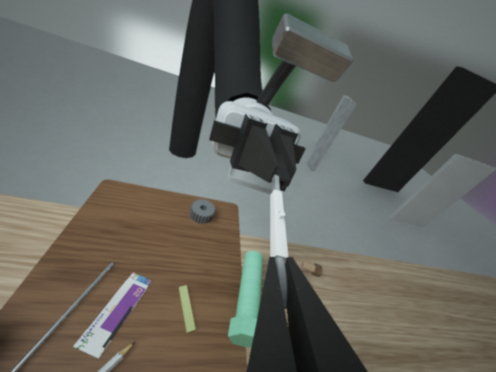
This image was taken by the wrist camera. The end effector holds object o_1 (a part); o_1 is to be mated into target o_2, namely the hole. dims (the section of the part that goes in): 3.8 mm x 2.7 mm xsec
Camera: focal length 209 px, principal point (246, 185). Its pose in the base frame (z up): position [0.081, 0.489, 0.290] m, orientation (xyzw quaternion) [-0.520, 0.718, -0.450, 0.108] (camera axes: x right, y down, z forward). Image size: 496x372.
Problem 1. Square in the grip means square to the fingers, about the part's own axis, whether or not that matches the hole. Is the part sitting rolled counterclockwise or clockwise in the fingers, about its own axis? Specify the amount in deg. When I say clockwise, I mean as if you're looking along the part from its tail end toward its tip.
Can't tell exactly from this view: somewhere between 31° clockwise and 17° counterclockwise. A closer look or another angle would help.
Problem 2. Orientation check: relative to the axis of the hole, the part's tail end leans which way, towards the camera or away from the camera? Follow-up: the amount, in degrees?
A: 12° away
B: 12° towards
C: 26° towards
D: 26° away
A
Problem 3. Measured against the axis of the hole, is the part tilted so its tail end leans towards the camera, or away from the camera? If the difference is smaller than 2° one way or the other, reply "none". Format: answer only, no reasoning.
Away
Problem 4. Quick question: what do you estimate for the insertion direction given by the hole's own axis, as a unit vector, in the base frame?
[0.87, -0.49, -0.07]
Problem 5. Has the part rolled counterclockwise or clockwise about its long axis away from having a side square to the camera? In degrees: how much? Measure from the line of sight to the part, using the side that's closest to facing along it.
Hard to tell from this view: probably between 63° clockwise and 16° clockwise. I'd look again from closer, or from another side.
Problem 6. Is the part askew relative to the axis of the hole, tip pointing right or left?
Right
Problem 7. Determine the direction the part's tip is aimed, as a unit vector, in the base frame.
[0.87, -0.46, 0.16]
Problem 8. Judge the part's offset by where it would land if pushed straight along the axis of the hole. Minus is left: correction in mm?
3 mm
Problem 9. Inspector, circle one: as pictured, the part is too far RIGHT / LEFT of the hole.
Left
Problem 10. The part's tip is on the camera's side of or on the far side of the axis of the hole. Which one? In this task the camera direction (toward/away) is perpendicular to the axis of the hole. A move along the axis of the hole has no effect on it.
Camera's side
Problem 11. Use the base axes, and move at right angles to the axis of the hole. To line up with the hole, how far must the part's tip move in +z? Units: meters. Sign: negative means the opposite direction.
-0.004
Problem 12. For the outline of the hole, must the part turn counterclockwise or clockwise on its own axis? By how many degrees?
Unclear from this view: somewhere between 25° clockwise and 23° counterclockwise. A closer look or another angle would help.
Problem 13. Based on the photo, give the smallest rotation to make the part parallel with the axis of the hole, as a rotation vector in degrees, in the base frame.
[6, 12, -1]
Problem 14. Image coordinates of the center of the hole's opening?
(281, 184)
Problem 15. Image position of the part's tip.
(275, 177)
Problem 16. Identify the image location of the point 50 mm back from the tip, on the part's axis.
(278, 252)
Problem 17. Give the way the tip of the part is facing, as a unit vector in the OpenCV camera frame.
[0.06, -0.71, 0.70]
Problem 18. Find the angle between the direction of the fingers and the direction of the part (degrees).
14°
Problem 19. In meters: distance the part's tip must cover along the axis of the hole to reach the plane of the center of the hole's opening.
0.001 m
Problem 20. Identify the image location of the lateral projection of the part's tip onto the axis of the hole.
(281, 185)
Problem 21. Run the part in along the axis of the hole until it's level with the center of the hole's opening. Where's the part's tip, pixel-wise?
(275, 176)
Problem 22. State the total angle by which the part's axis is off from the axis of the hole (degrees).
13°
